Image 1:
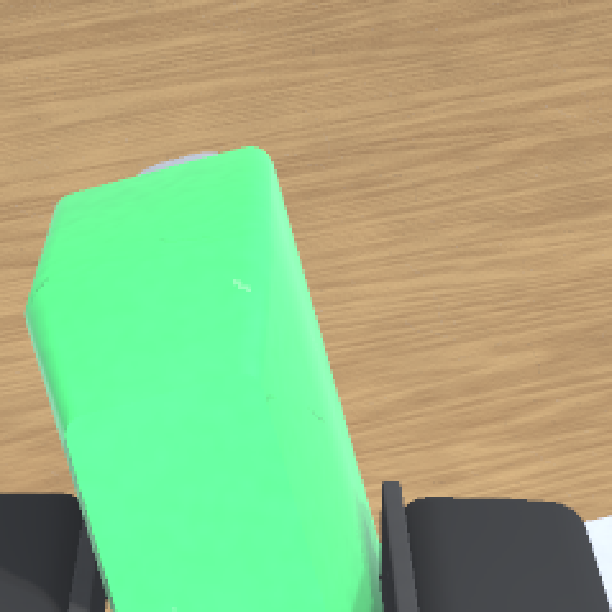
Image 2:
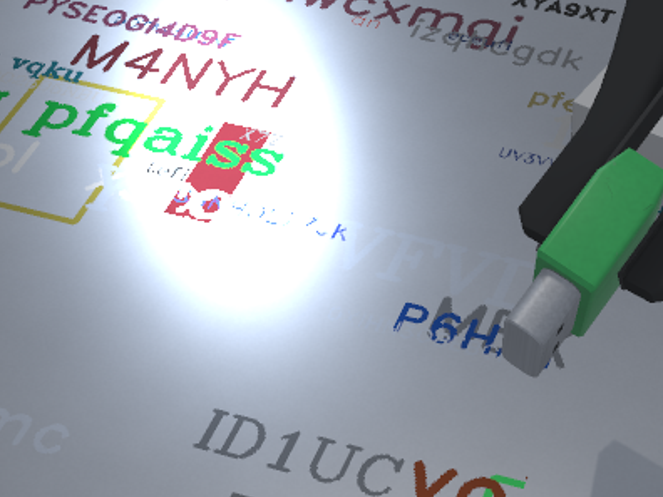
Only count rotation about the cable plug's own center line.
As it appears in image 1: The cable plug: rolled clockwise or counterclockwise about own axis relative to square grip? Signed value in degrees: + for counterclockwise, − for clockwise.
16
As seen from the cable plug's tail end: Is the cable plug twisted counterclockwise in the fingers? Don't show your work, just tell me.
Yes
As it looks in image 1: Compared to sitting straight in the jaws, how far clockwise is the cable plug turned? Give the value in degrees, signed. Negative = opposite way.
-16
